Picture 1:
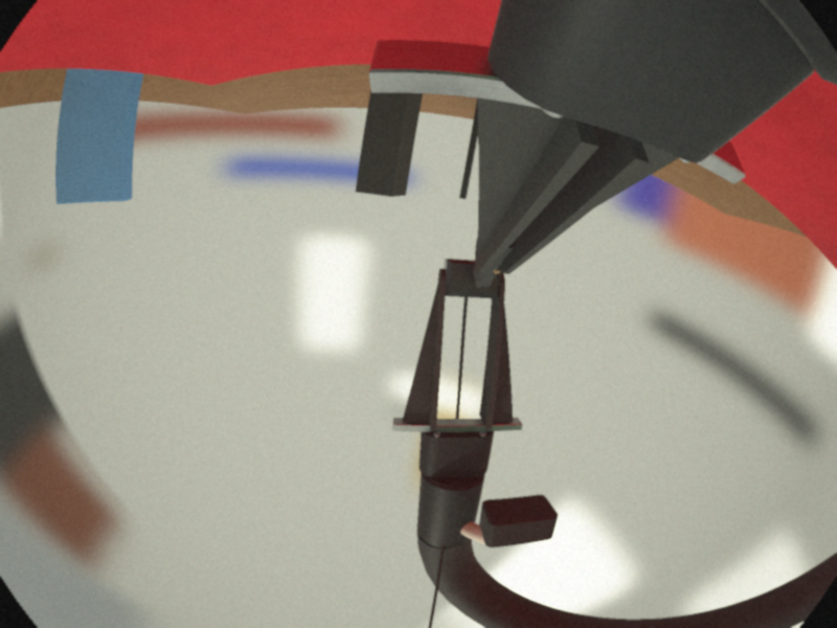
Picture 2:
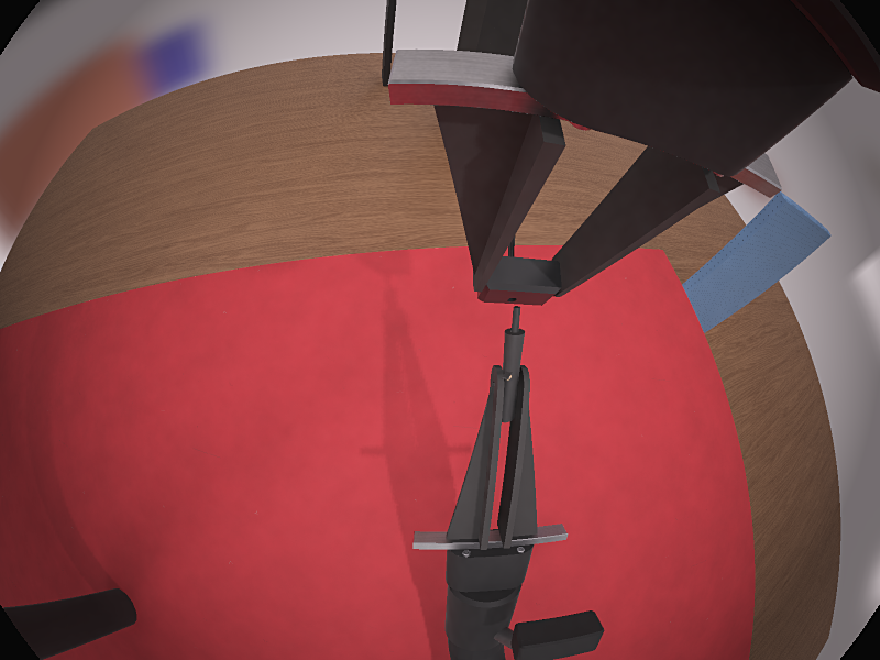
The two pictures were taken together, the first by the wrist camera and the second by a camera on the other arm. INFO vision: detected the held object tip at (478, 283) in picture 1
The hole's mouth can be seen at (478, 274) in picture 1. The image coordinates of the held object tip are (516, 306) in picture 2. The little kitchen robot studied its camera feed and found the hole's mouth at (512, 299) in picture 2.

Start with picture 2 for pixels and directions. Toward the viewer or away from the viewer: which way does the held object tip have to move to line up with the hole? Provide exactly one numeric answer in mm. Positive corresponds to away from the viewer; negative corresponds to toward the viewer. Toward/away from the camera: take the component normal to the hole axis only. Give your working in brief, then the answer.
Picture 2: leading end at (516, 306), hole at (512, 299)
Picture 1: leading end at (478, 283), hole at (478, 274)
Let g be the gap along the axis, d the offset away from picture 2's camera, and s the offset to the right in picture 2
s ≈ 2.3 mm
In picture 2 it looks 3.4 mm out along the axis: 0.95 g + 0.3 d = 3.4
In picture 1 it looks 5.6 mm across the axis (down is positive): -0.89 d + 0.46 s = 5.6
Solving: g = 5.2 mm, d = -5.1 mm
Final answer: 5.1

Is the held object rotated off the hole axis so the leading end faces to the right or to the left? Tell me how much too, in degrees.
6° right

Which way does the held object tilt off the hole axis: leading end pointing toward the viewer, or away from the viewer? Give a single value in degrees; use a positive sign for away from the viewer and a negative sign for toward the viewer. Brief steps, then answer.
If it were straight, the held object would be seen about 74° from end-on
It's seen about 101° from end-on
Its tail end leans 101 - 74 = 27° away from the viewer, so its leading end points toward the viewer
Final answer: -27
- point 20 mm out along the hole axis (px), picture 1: (485, 276)
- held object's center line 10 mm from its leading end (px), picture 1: (481, 277)
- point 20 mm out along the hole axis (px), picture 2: (512, 339)
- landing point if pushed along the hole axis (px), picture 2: (516, 296)
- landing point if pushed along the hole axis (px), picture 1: (476, 282)
